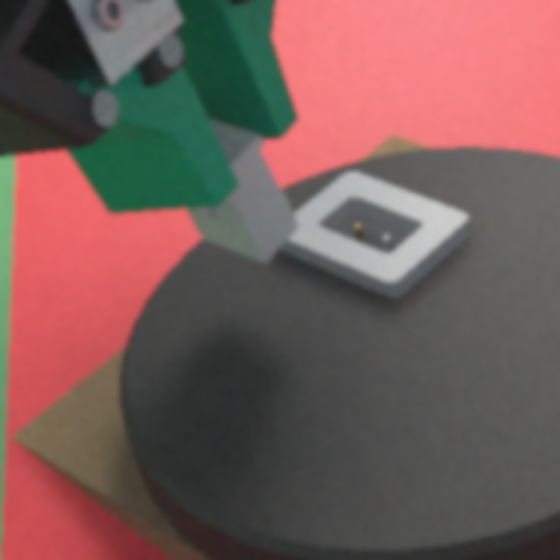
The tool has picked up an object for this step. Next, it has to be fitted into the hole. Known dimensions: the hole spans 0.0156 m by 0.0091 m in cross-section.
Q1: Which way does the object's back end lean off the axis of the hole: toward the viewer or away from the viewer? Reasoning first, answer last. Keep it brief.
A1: Leading end at (250, 232)
10 mm back along its center line: (224, 185)
If it were straight, that would be at (236, 178)
The difference has a component of 2.6 px toward the viewer
At about 3.8 px/mm, that's 2.6 / 3.8 = 0.7 mm
Its back end leans asin(0.7 / 10) = 4° that way, so its leading end points away from the viewer
So: Toward
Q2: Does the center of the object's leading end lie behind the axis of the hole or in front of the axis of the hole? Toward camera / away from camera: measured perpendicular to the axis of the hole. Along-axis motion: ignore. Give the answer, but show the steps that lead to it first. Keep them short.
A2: Leading end at (250, 232), hole at (370, 224)
Gap along the axis ≈ 8.2 mm
Pushed straight in, it lands at (260, 273)
Its miss has a component of 24.2 px toward the viewer
Scale that way ≈ 3.86 px/mm
Offset = 24.2 / 3.86 = 6.3 mm
So: In front
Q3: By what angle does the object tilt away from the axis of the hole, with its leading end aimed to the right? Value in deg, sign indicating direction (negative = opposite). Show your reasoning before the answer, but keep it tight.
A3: Leading end at (250, 232)
10 mm back along its center line: (224, 185)
If it were straight, that would be at (236, 178)
The difference has a component of 13.0 px to the left
At about 6.82 px/mm, that's 13.0 / 6.82 = 1.9 mm
Its back end leans asin(1.9 / 10) = 11° that way, so its leading end points to the right
So: +11
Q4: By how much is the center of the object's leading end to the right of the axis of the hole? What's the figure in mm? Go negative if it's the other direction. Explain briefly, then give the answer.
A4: Leading end at (250, 232), hole at (370, 224)
Gap along the axis ≈ 8.2 mm
Pushed straight in, it lands at (260, 273)
Its miss has a component of 117.8 px to the left
Scale that way ≈ 6.43 px/mm
Offset = 117.8 / 6.43 = 18.3 mm
So: -18.3
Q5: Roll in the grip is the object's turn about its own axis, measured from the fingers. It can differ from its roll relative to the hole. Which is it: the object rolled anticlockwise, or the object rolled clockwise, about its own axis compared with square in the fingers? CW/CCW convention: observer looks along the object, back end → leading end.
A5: Clockwise
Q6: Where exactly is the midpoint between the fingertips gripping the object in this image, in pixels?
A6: (205, 166)
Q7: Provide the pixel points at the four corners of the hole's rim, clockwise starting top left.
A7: (315, 224), (352, 194), (426, 223), (389, 255)
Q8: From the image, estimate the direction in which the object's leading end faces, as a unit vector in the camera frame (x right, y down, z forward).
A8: [0.32, 0.71, 0.62]
